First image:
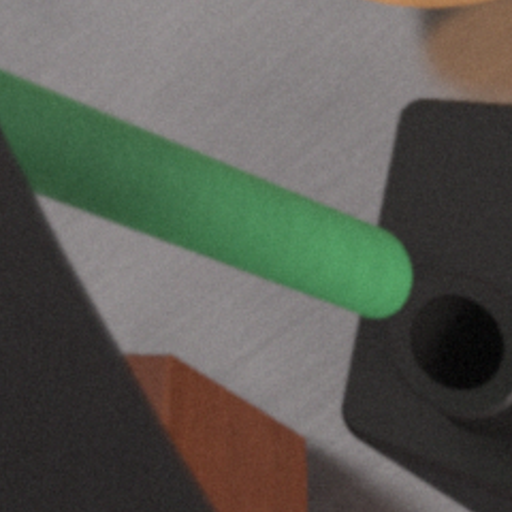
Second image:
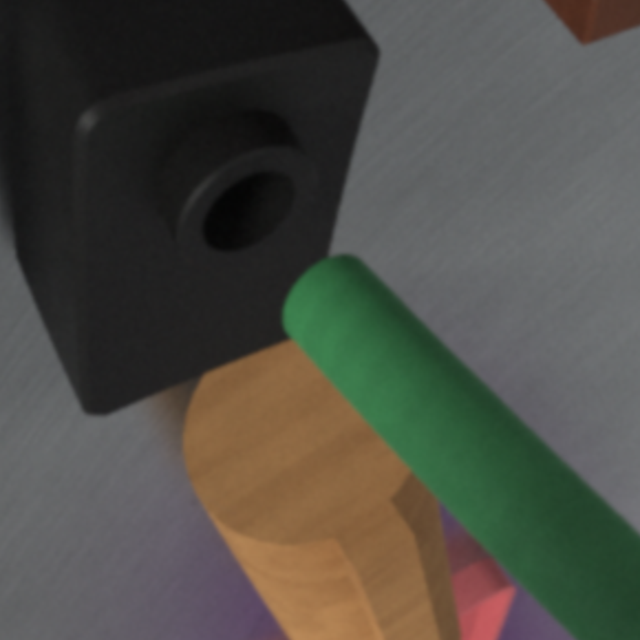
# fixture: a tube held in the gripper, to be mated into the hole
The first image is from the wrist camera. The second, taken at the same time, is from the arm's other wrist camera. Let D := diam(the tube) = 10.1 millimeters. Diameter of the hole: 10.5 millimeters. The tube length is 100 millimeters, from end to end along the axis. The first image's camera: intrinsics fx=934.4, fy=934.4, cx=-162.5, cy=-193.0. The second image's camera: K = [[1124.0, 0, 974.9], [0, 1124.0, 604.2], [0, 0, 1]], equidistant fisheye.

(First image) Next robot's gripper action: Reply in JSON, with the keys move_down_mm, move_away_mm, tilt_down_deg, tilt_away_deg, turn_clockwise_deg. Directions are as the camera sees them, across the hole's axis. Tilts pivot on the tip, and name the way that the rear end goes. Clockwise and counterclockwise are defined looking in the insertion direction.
{"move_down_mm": 0.8, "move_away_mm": -4.2, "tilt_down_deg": -11, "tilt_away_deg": 1, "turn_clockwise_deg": 0}
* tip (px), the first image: (370, 270)
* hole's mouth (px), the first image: (455, 341)
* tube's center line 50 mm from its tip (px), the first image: (35, 137)
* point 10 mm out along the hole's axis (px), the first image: (405, 304)
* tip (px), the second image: (326, 298)
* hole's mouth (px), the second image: (249, 212)
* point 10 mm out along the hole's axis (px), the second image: (290, 281)
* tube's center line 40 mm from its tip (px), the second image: (590, 569)
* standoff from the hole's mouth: 12 mm
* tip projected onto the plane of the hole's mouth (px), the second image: (277, 218)
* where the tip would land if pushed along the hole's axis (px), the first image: (427, 312)

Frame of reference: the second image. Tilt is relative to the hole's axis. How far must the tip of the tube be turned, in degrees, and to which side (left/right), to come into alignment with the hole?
8 degrees, right

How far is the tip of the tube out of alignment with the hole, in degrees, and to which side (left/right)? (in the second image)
8 degrees, left
